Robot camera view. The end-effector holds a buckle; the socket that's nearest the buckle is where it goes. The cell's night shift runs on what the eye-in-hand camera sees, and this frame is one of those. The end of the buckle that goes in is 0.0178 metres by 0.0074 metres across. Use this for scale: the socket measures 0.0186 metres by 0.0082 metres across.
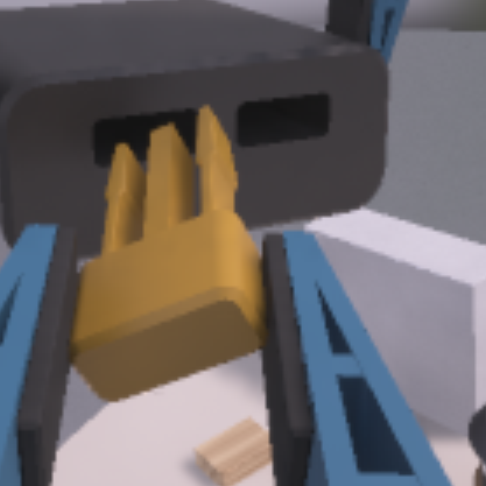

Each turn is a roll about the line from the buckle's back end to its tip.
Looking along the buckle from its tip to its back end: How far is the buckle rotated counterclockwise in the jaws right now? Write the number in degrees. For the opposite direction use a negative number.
-29
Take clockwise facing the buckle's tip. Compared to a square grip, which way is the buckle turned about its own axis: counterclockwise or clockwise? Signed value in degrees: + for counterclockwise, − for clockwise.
-29
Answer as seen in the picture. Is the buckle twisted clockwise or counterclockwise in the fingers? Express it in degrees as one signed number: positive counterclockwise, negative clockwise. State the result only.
29
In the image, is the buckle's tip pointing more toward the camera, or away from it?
away
